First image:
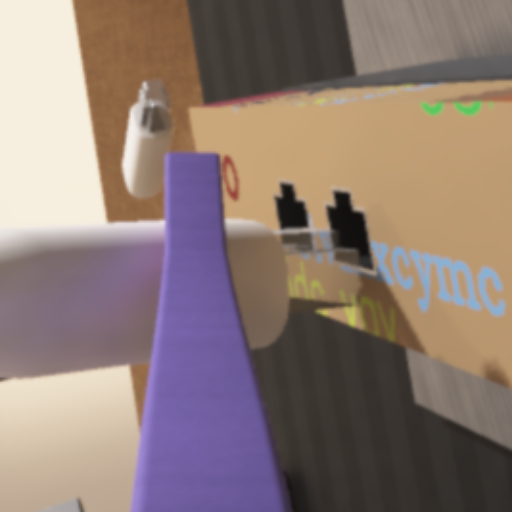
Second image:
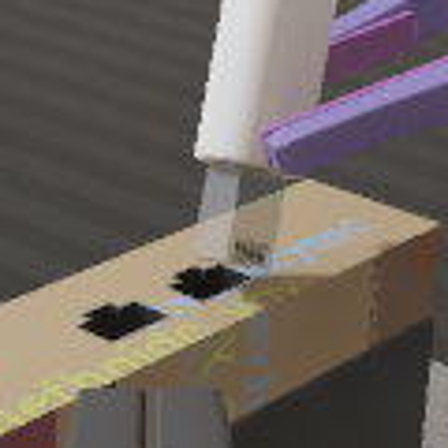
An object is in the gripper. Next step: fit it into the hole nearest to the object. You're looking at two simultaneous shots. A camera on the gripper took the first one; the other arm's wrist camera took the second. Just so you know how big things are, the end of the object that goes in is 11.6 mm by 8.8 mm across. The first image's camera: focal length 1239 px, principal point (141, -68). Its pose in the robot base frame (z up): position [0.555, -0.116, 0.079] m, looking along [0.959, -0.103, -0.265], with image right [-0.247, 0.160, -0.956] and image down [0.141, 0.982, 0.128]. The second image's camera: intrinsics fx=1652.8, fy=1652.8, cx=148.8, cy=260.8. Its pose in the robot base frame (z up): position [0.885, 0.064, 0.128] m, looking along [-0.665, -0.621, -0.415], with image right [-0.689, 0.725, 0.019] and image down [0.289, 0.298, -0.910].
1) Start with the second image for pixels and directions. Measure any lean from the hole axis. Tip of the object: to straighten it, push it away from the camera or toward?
Away

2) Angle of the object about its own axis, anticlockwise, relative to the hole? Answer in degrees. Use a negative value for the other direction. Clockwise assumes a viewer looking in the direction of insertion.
-1

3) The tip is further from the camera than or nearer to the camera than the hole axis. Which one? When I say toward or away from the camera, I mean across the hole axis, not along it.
Nearer

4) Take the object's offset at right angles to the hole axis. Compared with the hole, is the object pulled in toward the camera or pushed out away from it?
Pulled in

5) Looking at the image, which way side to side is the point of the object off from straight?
Left

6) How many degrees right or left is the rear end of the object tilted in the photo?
8° right.
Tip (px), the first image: (325, 273)
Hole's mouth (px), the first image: (349, 236)
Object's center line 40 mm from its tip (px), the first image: (69, 296)
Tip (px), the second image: (231, 264)
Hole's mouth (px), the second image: (210, 282)
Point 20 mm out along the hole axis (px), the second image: (214, 164)
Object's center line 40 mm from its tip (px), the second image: (278, 11)
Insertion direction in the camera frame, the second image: [-0.02, 0.91, 0.41]
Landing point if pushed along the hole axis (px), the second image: (230, 289)
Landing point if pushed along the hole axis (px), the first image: (356, 267)

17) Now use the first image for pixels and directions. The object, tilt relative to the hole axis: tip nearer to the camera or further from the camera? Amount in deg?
Further, 27°
